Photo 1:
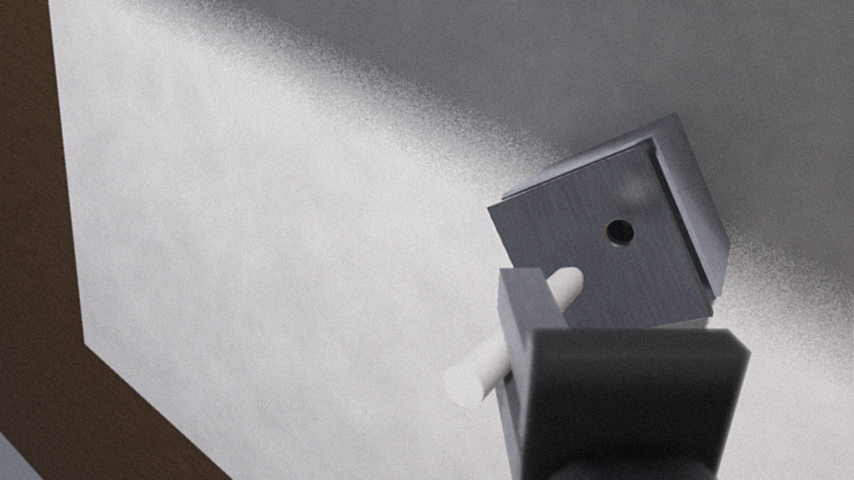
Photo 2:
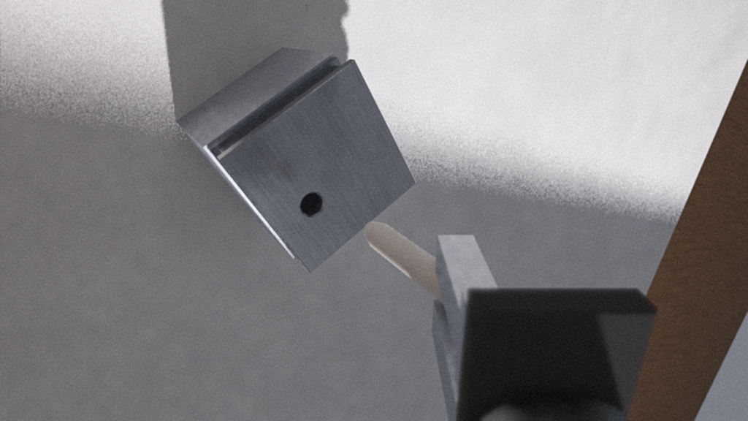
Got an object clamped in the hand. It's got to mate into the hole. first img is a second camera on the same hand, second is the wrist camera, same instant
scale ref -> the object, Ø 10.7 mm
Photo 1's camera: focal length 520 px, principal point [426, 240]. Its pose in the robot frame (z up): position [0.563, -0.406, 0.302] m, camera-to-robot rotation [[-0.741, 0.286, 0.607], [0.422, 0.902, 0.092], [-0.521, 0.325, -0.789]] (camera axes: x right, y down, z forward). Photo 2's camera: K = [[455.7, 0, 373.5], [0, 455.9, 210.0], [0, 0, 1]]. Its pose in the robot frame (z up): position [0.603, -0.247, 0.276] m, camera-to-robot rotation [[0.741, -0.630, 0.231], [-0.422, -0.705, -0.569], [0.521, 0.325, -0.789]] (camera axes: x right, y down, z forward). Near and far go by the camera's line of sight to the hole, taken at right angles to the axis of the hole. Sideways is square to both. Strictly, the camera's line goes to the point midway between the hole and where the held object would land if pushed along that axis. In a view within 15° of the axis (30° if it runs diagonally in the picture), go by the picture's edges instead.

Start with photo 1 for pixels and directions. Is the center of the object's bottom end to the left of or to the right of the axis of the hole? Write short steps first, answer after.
Leading end at [573, 276], hole at [619, 232]
Gap along the axis ≈ 43.7 mm
Pushed straight in, it lands at [604, 237]
Its miss has a component of 14.3 px to the left
Scale that way ≈ 2.5 px/mm
Offset = 14.3 / 2.5 = 5.7 mm
Answer: Left
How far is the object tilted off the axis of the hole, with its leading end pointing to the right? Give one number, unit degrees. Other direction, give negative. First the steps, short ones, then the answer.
Leading end at [573, 276]
50 mm back along its center line: [515, 334]
If it were straight, that would be at [519, 344]
The difference has a component of 5.1 px to the left
At about 3.53 px/mm, that's 5.1 / 3.53 = 1.4 mm
Its back end leans asin(1.4 / 50) = 2° that way, so its leading end points to the right
Answer: 2
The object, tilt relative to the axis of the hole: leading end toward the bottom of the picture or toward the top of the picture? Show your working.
Leading end at [573, 276]
50 mm back along its center line: [515, 334]
If it were straight, that would be at [519, 344]
The difference has a component of 8.9 px toward the top of the picture
At about 3.07 px/mm, that's 8.9 / 3.07 = 2.9 mm
Its back end leans asin(2.9 / 50) = 3° that way, so its leading end points toward the bottom of the picture
Answer: Down
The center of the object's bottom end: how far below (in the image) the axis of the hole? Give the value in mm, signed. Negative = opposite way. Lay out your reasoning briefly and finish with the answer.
Leading end at [573, 276], hole at [619, 232]
Gap along the axis ≈ 43.7 mm
Pushed straight in, it lands at [604, 237]
Its miss has a component of 6.9 px toward the bottom of the picture
Scale that way ≈ 2.25 px/mm
Offset = 6.9 / 2.25 = 3.1 mm
Answer: 3.1
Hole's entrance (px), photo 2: [312, 204]
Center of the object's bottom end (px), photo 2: [370, 229]
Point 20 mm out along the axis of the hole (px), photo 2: [331, 219]
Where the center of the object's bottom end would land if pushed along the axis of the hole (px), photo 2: [323, 196]
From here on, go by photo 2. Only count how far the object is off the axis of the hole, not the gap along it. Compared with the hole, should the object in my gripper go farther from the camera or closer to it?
It should go closer to the camera.
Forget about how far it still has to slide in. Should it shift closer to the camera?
Yes
